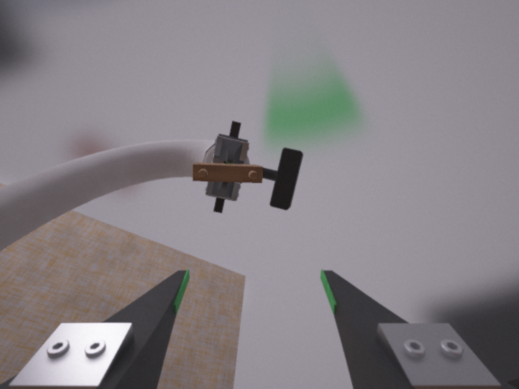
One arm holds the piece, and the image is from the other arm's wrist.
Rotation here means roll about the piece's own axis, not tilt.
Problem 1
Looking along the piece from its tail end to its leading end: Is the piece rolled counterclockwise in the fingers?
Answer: No
